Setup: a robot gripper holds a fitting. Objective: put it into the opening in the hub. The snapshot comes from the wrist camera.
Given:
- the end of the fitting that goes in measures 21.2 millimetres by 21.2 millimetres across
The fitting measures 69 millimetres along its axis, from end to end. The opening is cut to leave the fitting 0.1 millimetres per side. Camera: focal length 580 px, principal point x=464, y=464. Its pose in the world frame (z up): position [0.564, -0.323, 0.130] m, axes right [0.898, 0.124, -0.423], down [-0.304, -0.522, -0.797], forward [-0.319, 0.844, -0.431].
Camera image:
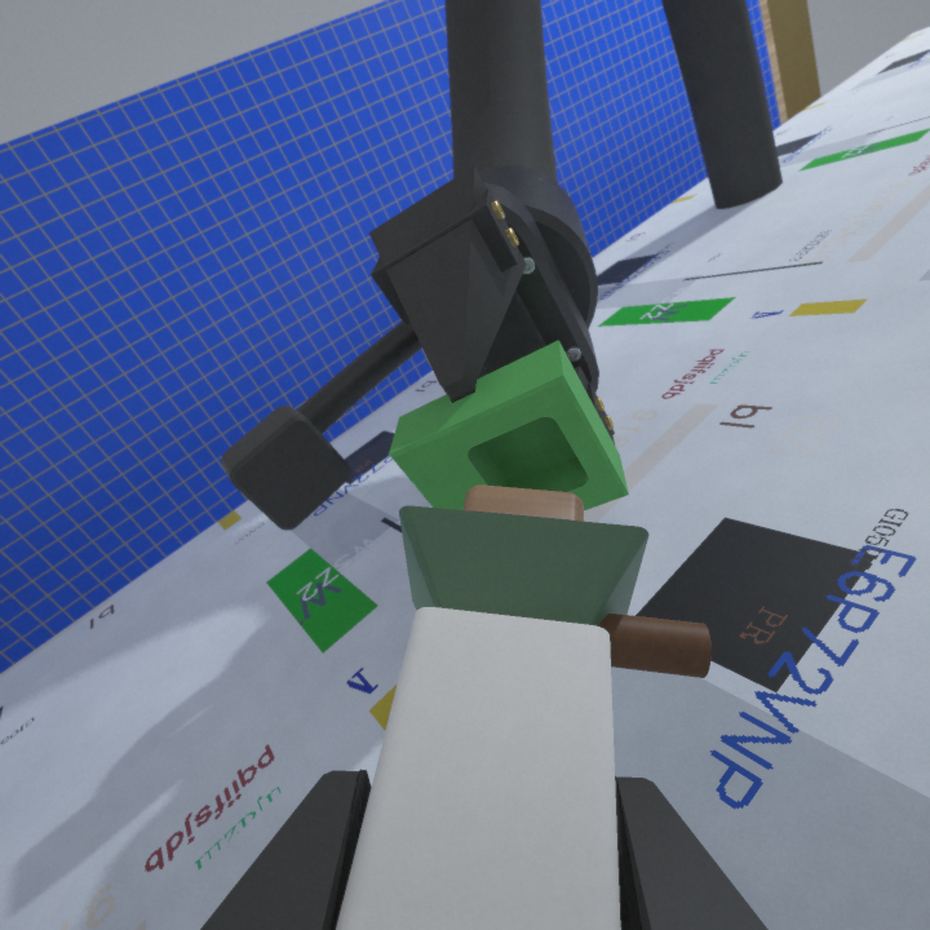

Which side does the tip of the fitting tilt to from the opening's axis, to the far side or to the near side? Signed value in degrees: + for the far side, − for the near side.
-3
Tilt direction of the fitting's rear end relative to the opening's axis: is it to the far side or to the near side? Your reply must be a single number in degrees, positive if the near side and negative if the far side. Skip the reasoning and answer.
-3
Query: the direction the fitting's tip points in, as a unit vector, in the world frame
[0.10, 0.98, 0.15]
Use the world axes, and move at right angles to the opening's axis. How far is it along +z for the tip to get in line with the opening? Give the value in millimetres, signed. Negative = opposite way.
-3.7
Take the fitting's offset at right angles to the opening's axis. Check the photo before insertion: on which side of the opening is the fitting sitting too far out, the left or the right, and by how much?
The left, 1.5 mm
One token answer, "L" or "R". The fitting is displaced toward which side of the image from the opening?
L
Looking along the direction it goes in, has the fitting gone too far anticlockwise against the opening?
No
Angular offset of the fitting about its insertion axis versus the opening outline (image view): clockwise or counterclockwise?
clockwise
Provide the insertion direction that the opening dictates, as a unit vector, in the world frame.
[0.00, 0.99, 0.14]
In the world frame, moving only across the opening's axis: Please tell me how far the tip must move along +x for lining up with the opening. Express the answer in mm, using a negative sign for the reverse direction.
0.1
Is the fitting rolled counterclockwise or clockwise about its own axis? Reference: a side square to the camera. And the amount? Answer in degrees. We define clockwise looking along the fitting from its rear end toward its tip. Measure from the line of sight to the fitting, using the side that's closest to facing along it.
counterclockwise, 2°
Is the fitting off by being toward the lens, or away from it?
Toward the lens, 3.4 mm.
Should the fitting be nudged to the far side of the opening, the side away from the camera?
Yes
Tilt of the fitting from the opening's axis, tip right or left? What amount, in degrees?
right, 5°
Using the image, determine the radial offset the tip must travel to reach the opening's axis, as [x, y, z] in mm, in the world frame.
[0.1, 0.5, -3.7]
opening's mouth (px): x=528, y=467
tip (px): x=522, y=526
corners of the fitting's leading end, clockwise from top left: x=469, y=483, x=581, y=493, x=571, y=564, x=471, y=554
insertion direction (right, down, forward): [0.06, -0.63, 0.78]
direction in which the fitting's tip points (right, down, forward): [0.15, -0.66, 0.73]
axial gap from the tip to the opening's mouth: 22.2 mm
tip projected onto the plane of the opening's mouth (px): x=521, y=455
